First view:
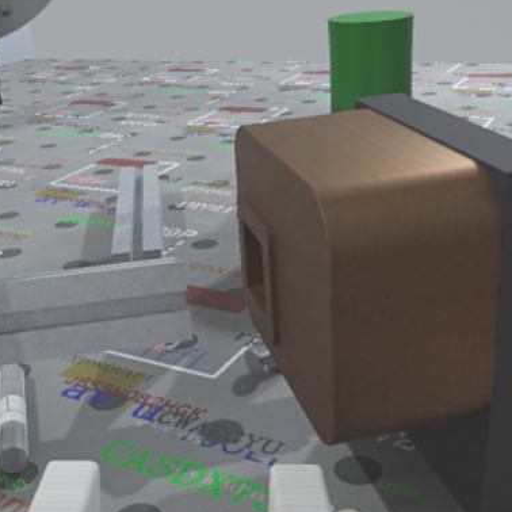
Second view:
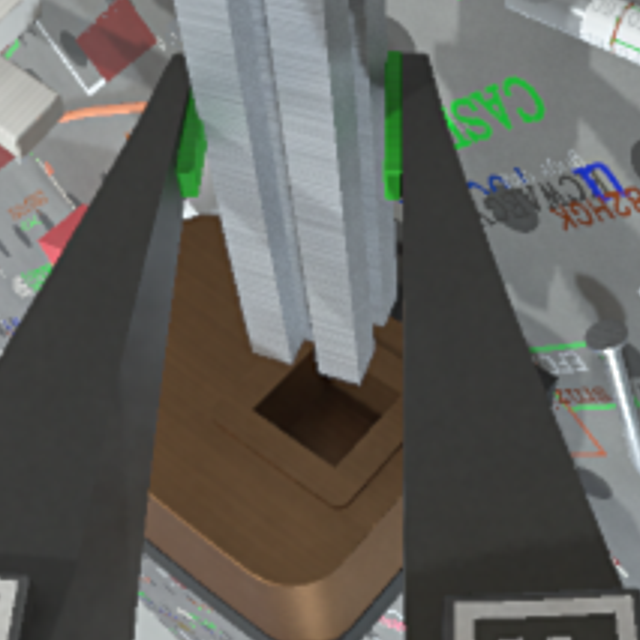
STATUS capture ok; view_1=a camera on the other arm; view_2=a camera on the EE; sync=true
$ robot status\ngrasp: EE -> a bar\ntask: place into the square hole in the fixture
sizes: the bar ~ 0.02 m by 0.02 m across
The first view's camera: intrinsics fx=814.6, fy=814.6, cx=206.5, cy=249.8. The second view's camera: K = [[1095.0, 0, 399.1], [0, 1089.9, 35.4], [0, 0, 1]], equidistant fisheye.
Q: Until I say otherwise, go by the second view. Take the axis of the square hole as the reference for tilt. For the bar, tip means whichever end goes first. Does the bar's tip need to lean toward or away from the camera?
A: It needs to lean toward the camera.

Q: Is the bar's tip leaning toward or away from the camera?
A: It's leaning away from the camera.

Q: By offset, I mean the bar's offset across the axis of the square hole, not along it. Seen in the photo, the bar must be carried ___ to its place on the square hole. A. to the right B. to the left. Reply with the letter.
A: B

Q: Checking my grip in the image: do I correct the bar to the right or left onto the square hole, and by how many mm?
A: Left, 1 mm

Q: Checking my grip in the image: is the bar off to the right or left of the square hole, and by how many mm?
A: Right, 1 mm

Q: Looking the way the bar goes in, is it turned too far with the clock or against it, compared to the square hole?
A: Against it

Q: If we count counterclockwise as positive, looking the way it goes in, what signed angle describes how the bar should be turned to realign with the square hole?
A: -18°

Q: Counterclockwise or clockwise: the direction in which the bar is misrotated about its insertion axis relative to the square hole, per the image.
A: counterclockwise

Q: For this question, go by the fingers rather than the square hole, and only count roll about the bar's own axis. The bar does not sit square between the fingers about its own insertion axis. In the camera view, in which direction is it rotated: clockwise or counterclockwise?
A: Clockwise

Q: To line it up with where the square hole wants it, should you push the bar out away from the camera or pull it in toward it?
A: Pull in

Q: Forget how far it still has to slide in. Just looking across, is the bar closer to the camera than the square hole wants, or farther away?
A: farther away

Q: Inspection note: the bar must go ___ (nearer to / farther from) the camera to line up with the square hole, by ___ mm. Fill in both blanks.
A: Nearer to, 5 mm
